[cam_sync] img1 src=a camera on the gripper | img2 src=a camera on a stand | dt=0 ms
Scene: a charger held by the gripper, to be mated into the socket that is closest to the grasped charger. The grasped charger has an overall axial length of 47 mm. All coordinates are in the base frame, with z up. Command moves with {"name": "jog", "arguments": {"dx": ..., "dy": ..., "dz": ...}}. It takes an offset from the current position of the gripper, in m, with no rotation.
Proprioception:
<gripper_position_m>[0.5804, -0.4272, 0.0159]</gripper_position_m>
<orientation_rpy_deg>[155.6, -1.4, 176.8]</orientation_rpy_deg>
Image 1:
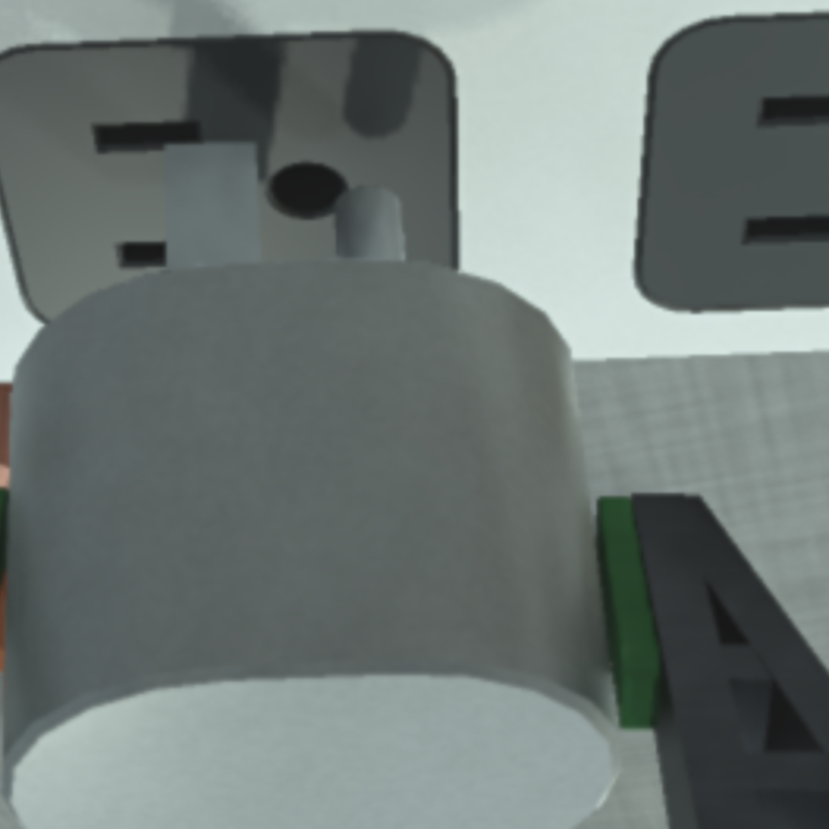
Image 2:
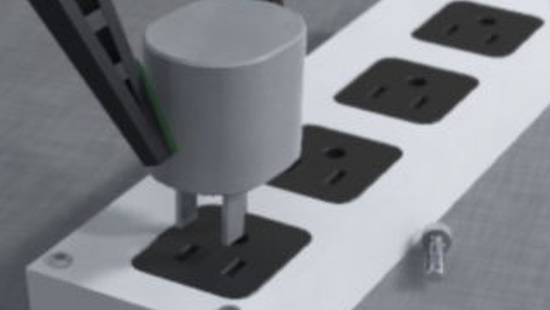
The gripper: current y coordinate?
-0.4272 m
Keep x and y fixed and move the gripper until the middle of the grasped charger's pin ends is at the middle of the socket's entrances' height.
{"name": "jog", "arguments": {"dx": 0.0000, "dy": 0.0000, "dz": -0.0037}}
